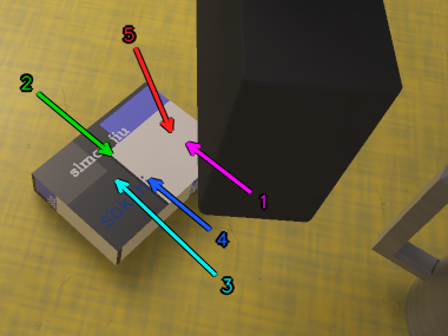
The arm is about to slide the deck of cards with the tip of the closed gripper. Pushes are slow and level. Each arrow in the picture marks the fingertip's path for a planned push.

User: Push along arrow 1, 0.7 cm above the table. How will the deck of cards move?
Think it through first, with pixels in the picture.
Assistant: The push goes from [249, 191] to [188, 144].
In the picture, it goes mostly left.
The center of mass is at [131, 168].
The push's line passes above the center of mass.
Pushing left, above the center of mass, turns it counterclockwise.
Answer: It slides, and turns counterclockwise by about 30° (seen from above).
